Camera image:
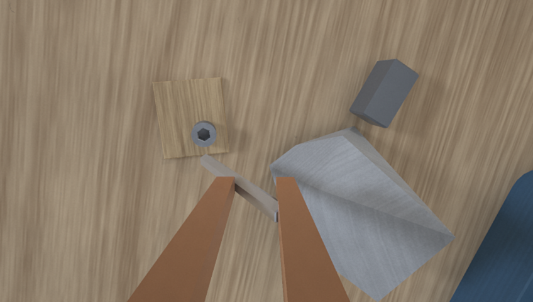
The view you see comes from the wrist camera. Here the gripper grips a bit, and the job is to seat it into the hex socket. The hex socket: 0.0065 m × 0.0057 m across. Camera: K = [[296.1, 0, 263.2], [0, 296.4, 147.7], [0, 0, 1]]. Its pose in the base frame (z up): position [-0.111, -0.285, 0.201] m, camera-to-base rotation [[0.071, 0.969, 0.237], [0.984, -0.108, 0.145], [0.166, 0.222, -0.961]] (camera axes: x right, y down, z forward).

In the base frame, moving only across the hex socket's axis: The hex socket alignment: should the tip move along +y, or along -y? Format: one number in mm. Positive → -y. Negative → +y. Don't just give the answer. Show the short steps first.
Move right ≈ -0.8 mm, along [0.07, 1.00, 0.00]
Move toward the bottom of the picture ≈ -8.6 mm, along [1.00, -0.07, 0.00]
y: -0.8 × 1.0 + -8.6 × -0.07 = -0.2 mm
So: 0.2

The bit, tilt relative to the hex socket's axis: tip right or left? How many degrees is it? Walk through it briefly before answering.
Tip at [205, 159]
50 mm back along its center line: [260, 199]
If it were straight, that would be at [201, 205]
The difference has a component of 59.5 px right
At about 3.39 px/mm, that's 59.5 / 3.39 = 17.6 mm
Its back end leans asin(17.6 / 50) = 21° that way, so its tip points left
So: 21° left

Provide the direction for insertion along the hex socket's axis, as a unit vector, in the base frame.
[0.00, 0.00, -1.00]

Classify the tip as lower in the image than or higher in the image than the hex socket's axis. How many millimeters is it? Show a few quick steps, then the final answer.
Tip at [205, 159], hex socket at [203, 134]
Gap along the axis ≈ 15.5 mm
Pushed straight in, it lands at [206, 151]
Its miss has a component of 17.0 px toward the bottom of the picture
Scale that way ≈ 1.98 px/mm
Offset = 17.0 / 1.98 = 8.6 mm
So: 8.6 mm lower

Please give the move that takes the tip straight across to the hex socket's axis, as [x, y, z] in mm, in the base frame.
[-8.6, -0.2, 0.0]

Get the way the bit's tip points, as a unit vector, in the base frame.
[-0.04, -0.35, -0.94]

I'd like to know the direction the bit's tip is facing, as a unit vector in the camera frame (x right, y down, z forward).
[-0.50, -0.21, 0.84]

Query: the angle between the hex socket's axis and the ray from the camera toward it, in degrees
10

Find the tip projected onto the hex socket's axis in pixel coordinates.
[202, 141]
